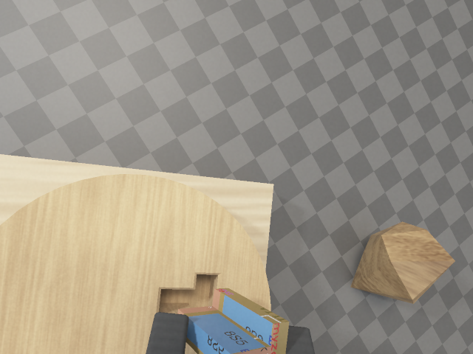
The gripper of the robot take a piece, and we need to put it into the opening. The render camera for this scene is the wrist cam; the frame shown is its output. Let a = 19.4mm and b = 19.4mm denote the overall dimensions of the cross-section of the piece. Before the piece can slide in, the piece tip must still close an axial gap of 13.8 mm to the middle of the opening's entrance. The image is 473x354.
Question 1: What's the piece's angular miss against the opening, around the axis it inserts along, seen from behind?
3 degrees clockwise

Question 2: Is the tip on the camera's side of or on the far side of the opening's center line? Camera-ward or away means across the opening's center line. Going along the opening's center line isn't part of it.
Far side

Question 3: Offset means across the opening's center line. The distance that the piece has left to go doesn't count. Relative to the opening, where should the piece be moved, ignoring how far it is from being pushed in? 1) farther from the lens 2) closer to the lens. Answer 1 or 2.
2

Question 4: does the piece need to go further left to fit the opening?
yes

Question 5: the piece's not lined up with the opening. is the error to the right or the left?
to the right

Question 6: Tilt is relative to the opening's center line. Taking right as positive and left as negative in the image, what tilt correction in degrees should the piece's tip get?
18°

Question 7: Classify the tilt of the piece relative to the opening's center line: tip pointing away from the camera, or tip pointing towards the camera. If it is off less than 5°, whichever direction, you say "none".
Towards

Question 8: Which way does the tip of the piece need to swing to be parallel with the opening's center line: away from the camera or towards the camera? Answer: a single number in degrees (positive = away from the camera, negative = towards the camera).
8
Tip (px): [202, 317]
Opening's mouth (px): [188, 303]
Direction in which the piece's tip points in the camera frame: [-0.56, -0.02, 0.83]
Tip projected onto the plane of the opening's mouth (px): [196, 302]
